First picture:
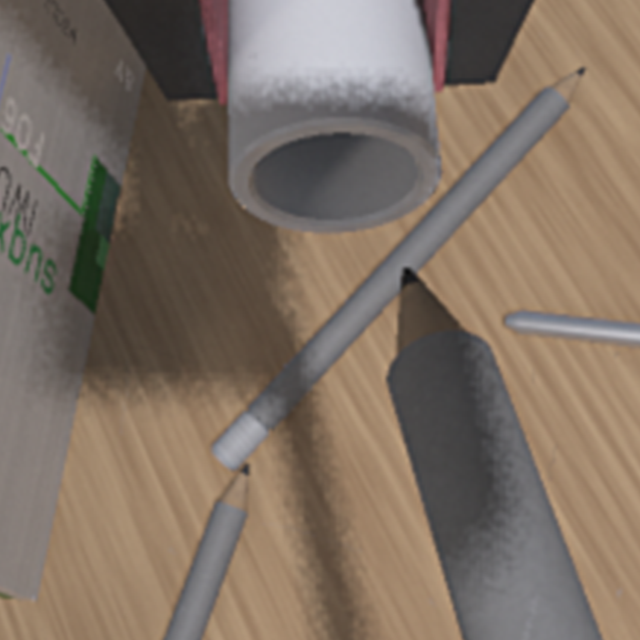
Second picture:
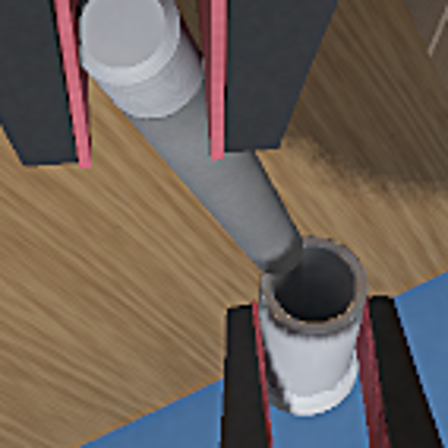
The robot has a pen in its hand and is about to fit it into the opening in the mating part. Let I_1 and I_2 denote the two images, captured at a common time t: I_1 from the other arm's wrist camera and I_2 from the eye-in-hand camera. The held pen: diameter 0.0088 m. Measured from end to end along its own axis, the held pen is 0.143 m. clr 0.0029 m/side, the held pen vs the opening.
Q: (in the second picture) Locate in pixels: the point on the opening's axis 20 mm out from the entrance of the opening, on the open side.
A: (321, 231)

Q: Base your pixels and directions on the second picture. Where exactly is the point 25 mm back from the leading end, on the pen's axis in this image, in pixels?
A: (268, 236)

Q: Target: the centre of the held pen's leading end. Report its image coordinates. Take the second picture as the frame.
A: (282, 256)

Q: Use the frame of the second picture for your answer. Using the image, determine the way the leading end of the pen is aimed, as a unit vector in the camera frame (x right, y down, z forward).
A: [0.16, 0.13, 0.98]

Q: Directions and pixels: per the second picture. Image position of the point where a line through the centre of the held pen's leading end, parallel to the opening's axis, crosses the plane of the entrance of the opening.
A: (280, 277)

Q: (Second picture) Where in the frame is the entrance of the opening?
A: (313, 283)

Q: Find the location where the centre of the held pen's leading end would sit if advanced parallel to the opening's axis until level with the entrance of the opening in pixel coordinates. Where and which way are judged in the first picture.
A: (399, 187)

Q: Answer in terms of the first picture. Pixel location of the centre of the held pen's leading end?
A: (406, 270)

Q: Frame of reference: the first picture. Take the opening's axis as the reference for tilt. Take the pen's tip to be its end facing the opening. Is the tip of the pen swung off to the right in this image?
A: No.

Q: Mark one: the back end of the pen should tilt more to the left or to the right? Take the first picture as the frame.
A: left

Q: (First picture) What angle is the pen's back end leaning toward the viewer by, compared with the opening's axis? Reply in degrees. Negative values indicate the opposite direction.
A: 18

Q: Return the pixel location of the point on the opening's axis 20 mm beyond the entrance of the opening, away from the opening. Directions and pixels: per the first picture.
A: (347, 394)

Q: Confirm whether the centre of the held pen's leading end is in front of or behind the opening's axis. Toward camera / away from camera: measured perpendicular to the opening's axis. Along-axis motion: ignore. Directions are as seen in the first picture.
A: behind

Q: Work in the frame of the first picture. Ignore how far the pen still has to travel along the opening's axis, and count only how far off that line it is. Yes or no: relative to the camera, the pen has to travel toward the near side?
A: Yes

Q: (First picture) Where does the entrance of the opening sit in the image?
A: (335, 182)

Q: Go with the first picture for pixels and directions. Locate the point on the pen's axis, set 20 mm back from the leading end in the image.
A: (468, 451)

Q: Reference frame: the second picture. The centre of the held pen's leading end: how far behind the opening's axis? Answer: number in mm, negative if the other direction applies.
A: 0

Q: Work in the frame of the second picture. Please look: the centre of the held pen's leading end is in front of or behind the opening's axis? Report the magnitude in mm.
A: 0 mm
